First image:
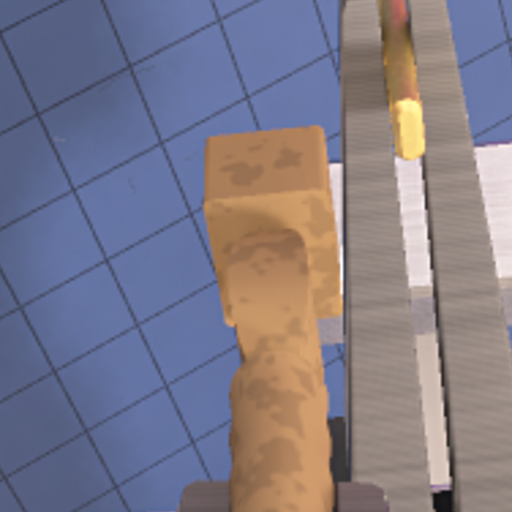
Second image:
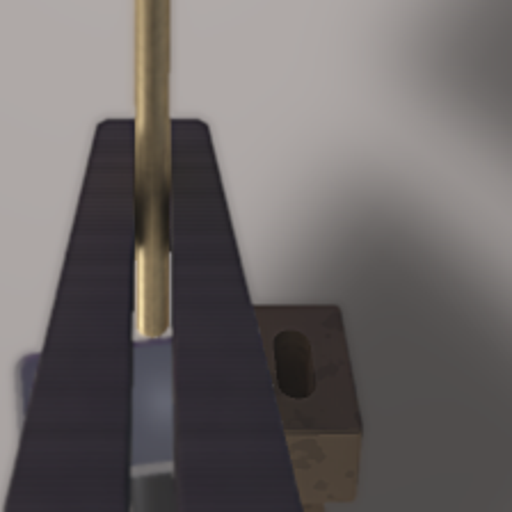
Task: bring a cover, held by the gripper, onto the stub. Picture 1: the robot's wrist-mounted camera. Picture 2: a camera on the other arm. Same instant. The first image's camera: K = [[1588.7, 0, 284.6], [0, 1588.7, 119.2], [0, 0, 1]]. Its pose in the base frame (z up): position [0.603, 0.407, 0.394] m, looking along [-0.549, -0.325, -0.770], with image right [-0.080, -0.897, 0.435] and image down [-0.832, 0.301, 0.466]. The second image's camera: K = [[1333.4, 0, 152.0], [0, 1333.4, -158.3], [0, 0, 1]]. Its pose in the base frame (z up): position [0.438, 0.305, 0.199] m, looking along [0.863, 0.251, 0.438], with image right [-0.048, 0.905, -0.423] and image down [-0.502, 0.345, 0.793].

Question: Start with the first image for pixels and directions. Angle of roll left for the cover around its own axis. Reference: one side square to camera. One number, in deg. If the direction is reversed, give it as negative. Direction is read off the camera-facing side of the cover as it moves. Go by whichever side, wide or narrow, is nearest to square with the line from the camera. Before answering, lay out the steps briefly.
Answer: Across its leading end, its midline runs from (215, 199) to (331, 187)
Square to the camera, that would run from (215, 194) to (331, 191)
So it's rolled about 6° left
Answer: 6
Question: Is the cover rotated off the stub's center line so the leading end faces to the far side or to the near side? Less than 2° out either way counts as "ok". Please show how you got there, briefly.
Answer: Leading end at (273, 193)
30 mm back along its center line: (280, 447)
If it were straight, that would be at (280, 447)
The difference has a component of 0.1 px to the far side
At about 8.8 px/mm, that's 0.1 / 8.8 = 0.0 mm
Its back end leans asin(0.0 / 30) = 0° that way
Answer: ok
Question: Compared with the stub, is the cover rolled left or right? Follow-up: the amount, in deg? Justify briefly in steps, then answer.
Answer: Across its leading end, its midline runs from (215, 199) to (331, 187)
Matched to the stub, that would run from (215, 199) to (331, 186)
So it's rolled about 1° right
Answer: 1° right
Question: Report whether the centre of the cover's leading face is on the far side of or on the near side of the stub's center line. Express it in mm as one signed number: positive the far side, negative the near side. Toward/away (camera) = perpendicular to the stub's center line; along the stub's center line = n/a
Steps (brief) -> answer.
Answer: Leading end at (273, 193), stub at (408, 135)
Gap along the axis ≈ 6.7 mm
Pushed straight on, it lands at (272, 147)
Its miss has a component of 1.4 px to the far side
Scale that way ≈ 8.32 px/mm
Offset = 1.4 / 8.32 = 0.2 mm
Answer: 0.2
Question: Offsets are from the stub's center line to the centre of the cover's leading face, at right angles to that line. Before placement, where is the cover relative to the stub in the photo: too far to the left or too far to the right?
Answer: It's too far to the left.
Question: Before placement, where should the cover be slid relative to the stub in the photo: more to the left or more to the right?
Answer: It should be slid more to the right.
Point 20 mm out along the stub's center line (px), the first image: (428, 281)
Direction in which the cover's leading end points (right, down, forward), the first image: [-0.02, -0.61, 0.79]
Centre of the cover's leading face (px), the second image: (294, 363)
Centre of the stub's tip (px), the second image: (152, 311)
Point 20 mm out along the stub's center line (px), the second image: (152, 468)
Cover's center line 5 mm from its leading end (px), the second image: (291, 402)
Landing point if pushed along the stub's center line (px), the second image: (297, 308)
